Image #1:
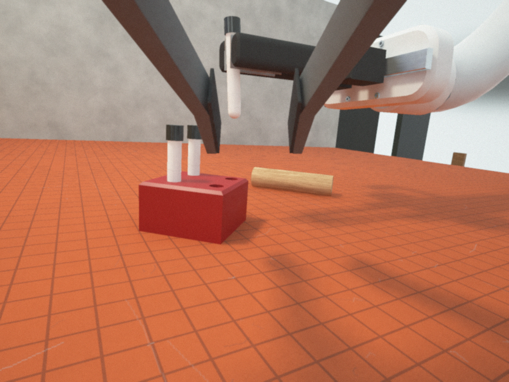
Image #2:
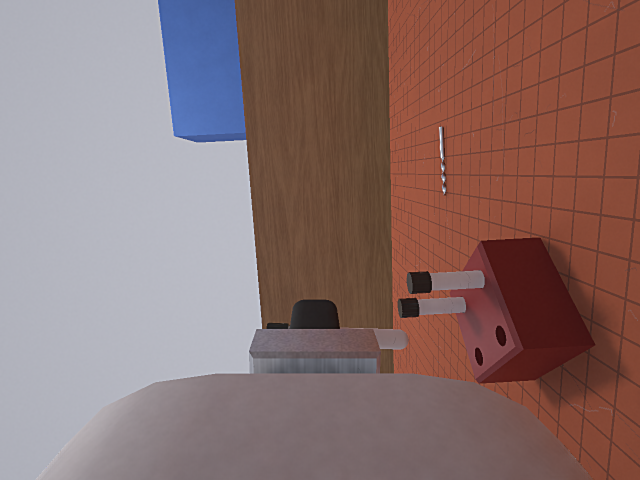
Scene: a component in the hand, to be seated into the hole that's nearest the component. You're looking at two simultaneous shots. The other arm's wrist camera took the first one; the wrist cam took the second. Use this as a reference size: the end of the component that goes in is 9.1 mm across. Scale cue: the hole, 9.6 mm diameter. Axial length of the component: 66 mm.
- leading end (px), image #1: (234, 118)
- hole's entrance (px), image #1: (231, 178)
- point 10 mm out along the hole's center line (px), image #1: (232, 165)
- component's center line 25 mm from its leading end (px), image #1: (233, 82)
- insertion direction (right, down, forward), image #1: [-0.07, 0.98, 0.21]
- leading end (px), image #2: (408, 339)
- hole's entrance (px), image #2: (500, 335)
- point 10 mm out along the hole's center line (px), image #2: (479, 337)
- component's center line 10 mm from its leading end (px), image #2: (386, 338)
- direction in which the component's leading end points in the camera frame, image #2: [1.00, 0.03, -0.03]
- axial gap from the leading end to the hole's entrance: 43.9 mm
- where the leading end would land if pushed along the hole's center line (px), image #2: (501, 334)
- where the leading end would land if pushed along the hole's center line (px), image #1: (231, 178)
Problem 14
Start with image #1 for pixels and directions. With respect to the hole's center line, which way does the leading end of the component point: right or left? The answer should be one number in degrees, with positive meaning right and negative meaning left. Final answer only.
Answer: 4.6
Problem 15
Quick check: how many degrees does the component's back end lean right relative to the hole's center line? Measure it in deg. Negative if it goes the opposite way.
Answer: -4.6
